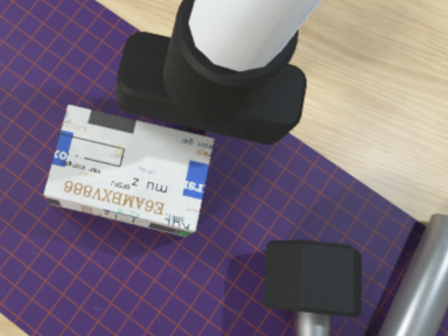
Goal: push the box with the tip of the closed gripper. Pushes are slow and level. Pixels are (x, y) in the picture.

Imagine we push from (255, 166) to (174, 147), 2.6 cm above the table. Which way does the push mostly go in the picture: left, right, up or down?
left

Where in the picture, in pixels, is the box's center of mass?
(129, 172)

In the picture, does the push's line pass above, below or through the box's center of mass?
Above it

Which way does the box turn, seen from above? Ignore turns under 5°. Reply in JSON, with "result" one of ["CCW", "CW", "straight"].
{"result": "CCW"}
